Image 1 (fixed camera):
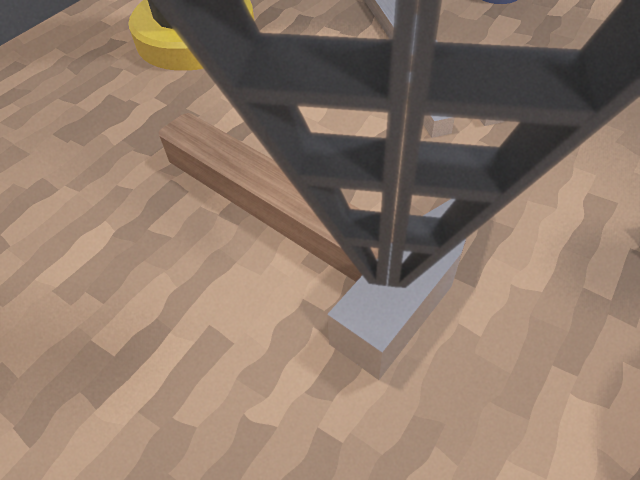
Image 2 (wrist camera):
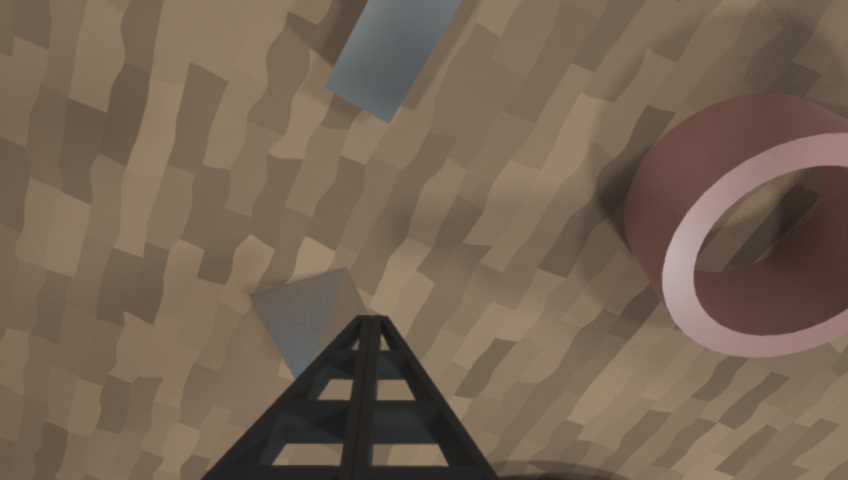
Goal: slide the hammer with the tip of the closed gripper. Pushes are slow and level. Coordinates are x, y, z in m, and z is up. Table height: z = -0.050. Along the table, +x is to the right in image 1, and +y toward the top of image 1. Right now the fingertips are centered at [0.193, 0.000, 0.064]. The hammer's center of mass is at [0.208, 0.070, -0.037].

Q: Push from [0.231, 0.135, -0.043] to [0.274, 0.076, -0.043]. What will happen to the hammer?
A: It slides, and turns clockwise by about 35° (seen from above).
